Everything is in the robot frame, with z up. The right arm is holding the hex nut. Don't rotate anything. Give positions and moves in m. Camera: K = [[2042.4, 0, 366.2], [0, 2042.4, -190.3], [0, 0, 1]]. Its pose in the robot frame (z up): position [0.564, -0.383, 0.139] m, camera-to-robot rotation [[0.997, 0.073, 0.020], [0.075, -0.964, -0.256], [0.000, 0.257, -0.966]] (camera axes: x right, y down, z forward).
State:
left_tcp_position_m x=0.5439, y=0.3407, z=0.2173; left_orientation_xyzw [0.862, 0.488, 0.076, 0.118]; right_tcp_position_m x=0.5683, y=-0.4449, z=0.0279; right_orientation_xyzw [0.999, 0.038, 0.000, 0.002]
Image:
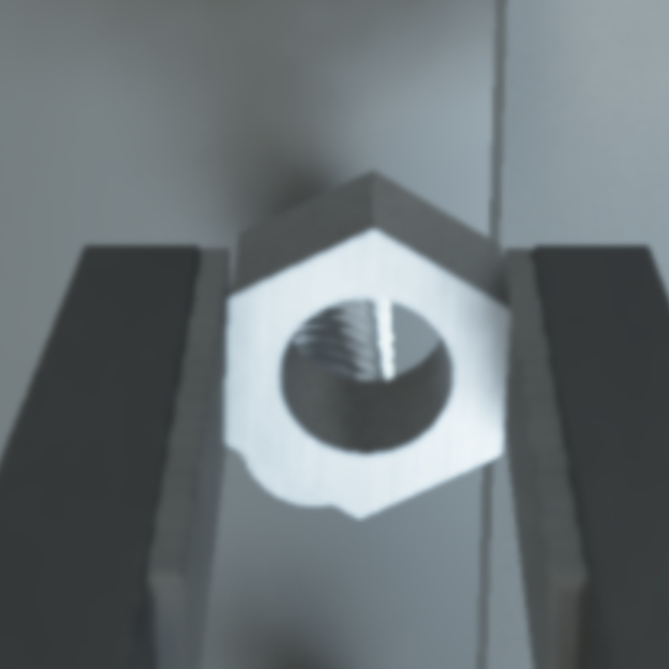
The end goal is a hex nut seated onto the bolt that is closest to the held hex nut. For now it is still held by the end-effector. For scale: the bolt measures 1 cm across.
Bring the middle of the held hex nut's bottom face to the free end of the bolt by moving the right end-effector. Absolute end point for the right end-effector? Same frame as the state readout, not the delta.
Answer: x=0.5658, y=-0.4557, z=0.0263
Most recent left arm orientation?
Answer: [0.862, 0.488, 0.076, 0.118]
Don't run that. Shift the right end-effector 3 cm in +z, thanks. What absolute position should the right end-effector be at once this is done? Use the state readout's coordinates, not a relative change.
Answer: x=0.5683, y=-0.4449, z=0.0579
